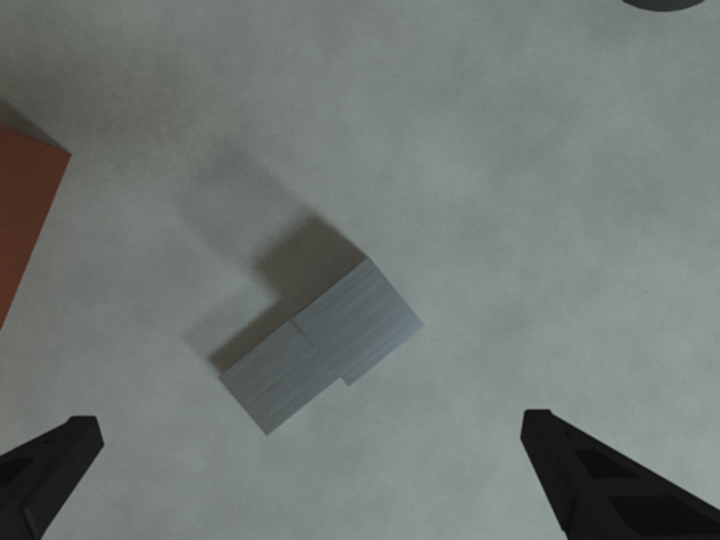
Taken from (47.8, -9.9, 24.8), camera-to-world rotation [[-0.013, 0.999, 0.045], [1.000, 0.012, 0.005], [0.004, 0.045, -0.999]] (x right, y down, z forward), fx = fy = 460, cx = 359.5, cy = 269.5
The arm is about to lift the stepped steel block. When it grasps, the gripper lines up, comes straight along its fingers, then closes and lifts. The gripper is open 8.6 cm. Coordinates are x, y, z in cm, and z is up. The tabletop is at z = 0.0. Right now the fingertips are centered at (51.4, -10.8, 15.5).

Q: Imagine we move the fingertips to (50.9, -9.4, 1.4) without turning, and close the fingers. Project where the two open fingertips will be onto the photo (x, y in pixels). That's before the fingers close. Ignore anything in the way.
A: (283, 312) and (450, 309)

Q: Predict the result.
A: It's held firmly, and lifts cleanly.
